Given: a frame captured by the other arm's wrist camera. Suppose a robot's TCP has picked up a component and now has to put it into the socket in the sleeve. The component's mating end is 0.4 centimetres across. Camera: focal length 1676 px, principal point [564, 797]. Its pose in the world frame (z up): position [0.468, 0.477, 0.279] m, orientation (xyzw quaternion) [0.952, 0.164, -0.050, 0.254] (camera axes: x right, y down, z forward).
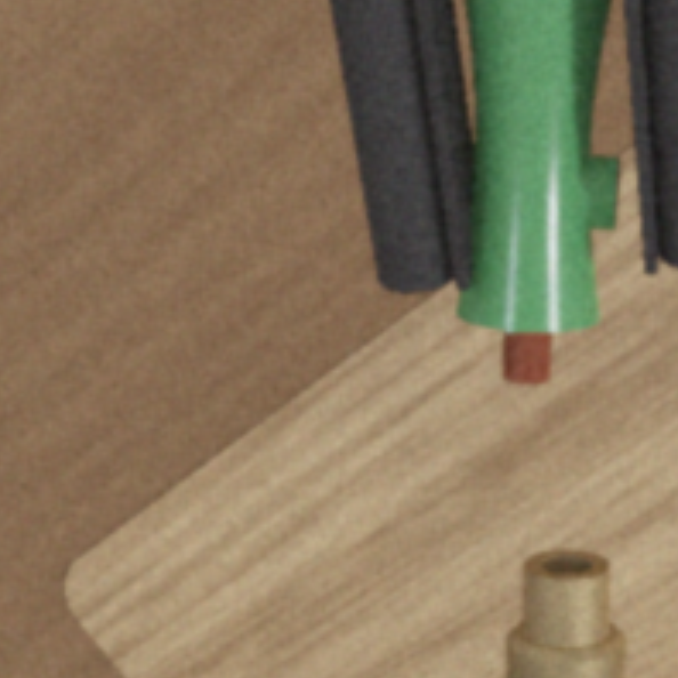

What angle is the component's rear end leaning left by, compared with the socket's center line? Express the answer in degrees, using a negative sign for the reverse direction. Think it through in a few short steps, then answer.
Tip at [526, 378]
20 mm back along its center line: [534, 112]
If it were straight, that would be at [525, 111]
The difference has a component of 8.7 px right
At about 13.38 px/mm, that's 8.7 / 13.38 = 0.7 mm
Its rear end leans asin(0.7 / 20) = 2° that way, so its tip points left
=> -2
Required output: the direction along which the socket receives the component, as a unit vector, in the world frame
[0.28, -0.96, 0.00]
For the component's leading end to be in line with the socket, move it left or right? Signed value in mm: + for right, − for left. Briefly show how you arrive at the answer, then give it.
Tip at [526, 378], socket at [566, 564]
Gap along the axis ≈ 15.7 mm
Pushed straight in, it lands at [526, 563]
Its miss has a component of 40.5 px left
Scale that way ≈ 11.79 px/mm
Offset = 40.5 / 11.79 = 3.4 mm
=> 3.4
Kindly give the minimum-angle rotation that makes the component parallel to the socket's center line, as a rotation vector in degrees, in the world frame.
[0, 0, 2]
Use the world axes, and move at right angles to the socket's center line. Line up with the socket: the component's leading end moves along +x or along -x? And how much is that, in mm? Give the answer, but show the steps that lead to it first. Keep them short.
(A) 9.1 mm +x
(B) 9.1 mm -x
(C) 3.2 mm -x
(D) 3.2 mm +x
Move right ≈ 3.4 mm, along [0.94, 0.28, -0.19]
Move farther from the camera ≈ -0.2 mm, along [-0.18, -0.05, -0.98]
x: 3.4 × 0.94 + -0.2 × -0.18 = 3.2 mm
=> D
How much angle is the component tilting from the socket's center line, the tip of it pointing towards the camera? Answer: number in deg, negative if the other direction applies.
0
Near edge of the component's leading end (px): [525, 385]
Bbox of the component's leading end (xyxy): [501, 372, 550, 385]
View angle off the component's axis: 75 degrees
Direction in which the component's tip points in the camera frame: [-0.04, 0.88, 0.48]
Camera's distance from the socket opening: 14.3 cm
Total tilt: 2 degrees
